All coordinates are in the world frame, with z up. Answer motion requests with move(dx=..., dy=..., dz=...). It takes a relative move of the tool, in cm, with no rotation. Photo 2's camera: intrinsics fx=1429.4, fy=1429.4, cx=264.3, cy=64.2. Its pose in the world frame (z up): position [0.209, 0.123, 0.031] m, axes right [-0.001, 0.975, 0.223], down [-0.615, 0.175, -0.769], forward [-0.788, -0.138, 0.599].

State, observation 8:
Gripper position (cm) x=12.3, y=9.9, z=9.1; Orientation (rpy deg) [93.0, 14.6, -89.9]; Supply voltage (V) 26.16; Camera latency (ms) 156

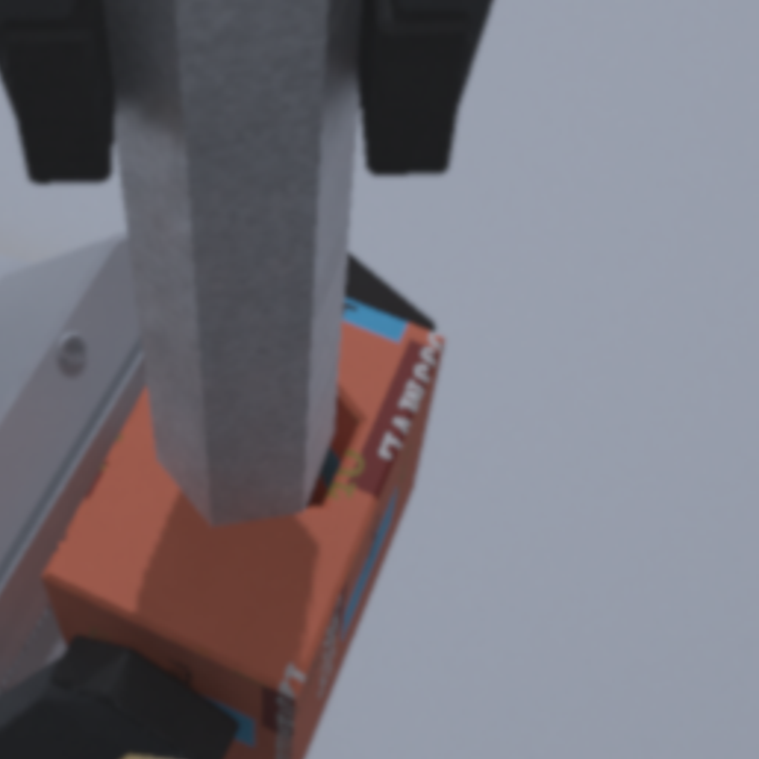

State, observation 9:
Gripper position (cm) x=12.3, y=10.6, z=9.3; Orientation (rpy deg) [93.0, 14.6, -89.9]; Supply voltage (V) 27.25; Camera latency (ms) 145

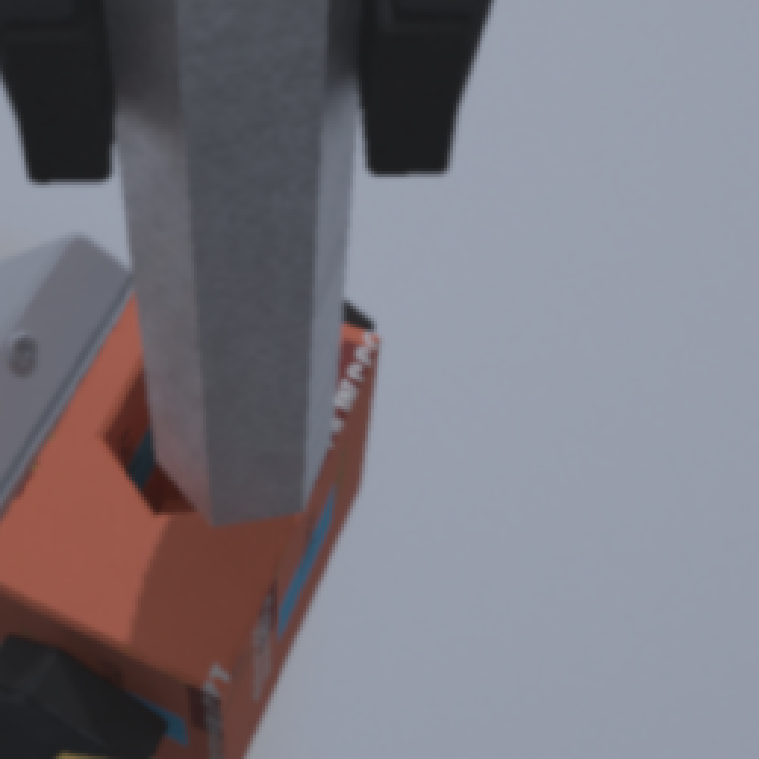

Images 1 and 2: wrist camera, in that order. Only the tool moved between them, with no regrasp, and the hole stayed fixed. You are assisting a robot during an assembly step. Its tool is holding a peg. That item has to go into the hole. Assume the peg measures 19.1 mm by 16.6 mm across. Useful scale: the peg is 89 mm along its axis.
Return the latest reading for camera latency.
145 ms
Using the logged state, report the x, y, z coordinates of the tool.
x=12.3, y=10.6, z=9.3
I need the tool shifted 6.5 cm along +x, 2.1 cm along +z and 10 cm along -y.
move(dx=6.5, dy=-10.0, dz=2.1)
